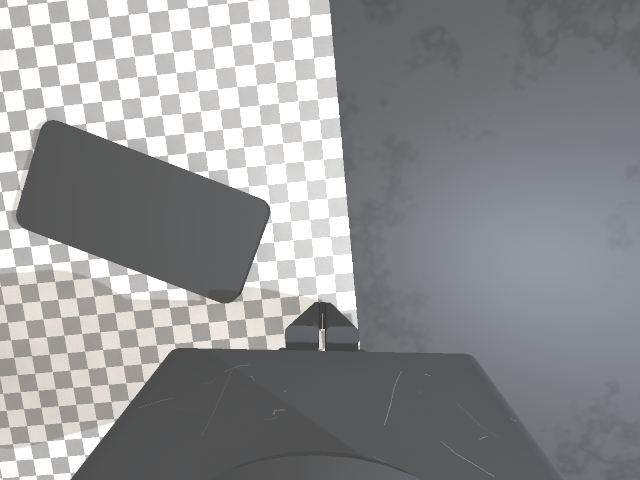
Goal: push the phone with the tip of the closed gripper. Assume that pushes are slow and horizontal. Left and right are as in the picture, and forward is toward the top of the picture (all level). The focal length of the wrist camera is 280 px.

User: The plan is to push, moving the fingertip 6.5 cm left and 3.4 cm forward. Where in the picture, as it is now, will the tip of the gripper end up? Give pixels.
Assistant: [218, 254]

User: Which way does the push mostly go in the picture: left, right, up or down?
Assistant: left

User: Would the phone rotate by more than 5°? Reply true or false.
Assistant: false

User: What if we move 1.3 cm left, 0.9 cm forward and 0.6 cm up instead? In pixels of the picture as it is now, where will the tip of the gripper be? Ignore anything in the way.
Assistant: [301, 296]

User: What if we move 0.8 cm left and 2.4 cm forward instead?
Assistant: [309, 269]

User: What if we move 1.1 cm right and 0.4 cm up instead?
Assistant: [339, 309]

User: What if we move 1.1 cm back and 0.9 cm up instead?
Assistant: [322, 330]
